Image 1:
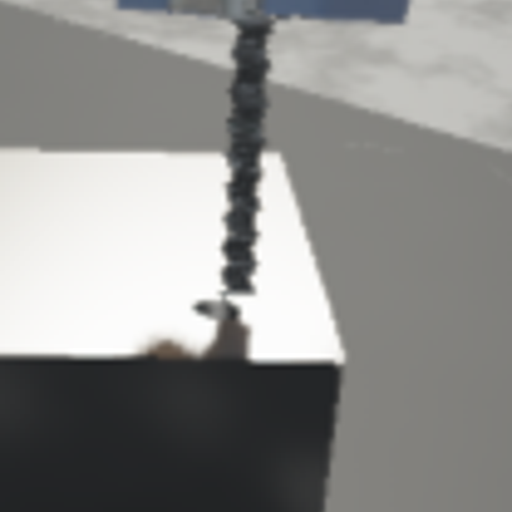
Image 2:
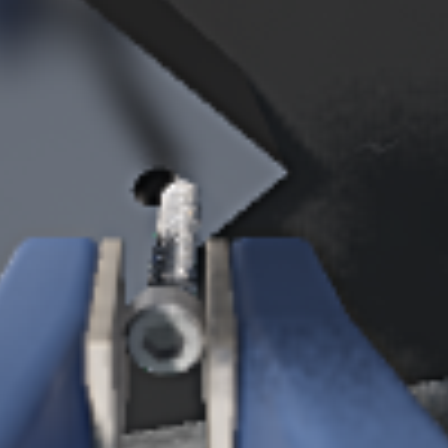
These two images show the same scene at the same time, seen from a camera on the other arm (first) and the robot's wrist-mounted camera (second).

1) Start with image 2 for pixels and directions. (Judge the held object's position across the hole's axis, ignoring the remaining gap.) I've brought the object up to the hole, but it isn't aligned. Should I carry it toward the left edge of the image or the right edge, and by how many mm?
The left edge, 3.1 mm

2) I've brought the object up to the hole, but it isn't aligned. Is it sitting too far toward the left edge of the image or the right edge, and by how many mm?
The right edge, 3.1 mm

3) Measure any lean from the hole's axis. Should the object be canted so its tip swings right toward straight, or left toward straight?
Left

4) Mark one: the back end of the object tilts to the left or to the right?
left

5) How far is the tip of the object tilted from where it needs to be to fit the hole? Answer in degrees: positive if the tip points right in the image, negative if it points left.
+10°

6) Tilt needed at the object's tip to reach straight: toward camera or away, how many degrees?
Toward, 20°
